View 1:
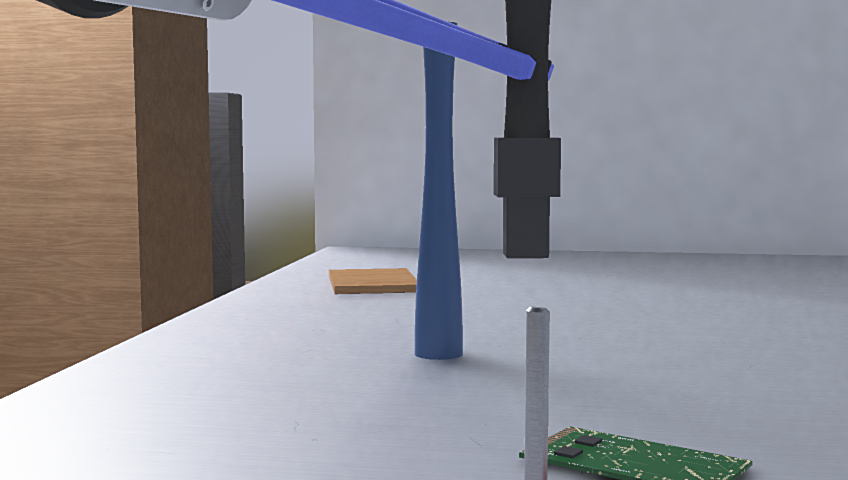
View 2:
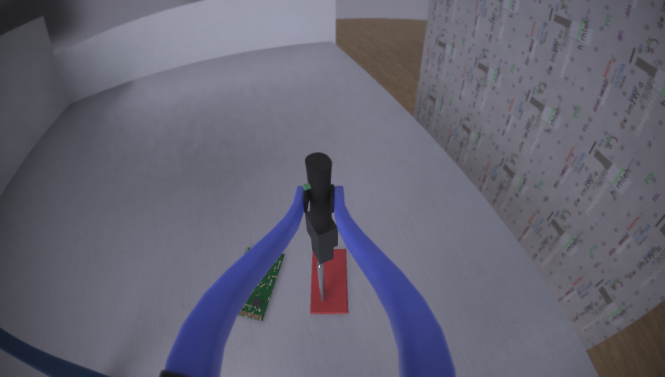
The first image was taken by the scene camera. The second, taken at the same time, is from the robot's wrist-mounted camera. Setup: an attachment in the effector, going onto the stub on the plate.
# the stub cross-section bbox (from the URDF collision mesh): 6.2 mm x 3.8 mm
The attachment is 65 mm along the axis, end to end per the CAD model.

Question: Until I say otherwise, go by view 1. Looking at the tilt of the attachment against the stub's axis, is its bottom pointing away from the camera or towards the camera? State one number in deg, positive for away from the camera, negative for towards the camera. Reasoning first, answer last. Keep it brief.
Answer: If it were straight, the attachment would be seen about 83° from end-on
It's seen about 83° from end-on
Its upper end leans 83 - 83 = 0°
Answer: 0
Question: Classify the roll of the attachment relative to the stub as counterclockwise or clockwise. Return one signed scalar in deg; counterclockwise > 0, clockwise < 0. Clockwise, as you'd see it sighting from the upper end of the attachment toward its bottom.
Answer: 26
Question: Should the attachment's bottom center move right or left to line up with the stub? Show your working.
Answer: Bottom at (525, 256), stub at (538, 307)
Gap along the axis ≈ 13.3 mm
Pushed straight on, it lands at (525, 308)
Its miss has a component of 13.0 px left
Scale that way ≈ 3.92 px/mm
Offset = 13.0 / 3.92 = 3.3 mm
Answer: right
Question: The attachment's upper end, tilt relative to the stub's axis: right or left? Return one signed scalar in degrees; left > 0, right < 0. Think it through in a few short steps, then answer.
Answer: Bottom at (525, 256)
50 mm back along its center line: (527, 57)
If it were straight, that would be at (528, 57)
The difference has a component of 0.3 px left
At about 4.04 px/mm, that's 0.3 / 4.04 = 0.1 mm
Its upper end leans asin(0.1 / 50) = 0° that way
Answer: 0
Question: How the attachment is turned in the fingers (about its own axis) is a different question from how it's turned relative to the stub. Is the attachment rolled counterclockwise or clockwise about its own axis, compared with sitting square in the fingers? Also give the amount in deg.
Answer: counterclockwise, 26 deg
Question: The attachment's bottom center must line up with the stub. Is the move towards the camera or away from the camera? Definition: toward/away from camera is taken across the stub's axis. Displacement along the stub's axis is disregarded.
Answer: away
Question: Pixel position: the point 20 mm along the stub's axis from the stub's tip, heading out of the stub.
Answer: (539, 229)
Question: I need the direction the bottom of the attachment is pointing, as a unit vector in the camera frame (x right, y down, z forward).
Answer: [0.00, 0.99, 0.11]
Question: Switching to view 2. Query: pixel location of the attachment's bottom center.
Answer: (322, 254)
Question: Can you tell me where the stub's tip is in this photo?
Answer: (320, 262)
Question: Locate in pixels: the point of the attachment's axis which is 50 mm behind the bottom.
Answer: (319, 190)
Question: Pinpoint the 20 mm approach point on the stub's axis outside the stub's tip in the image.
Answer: (318, 243)
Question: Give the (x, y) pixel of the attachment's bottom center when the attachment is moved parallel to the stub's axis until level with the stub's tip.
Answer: (323, 266)
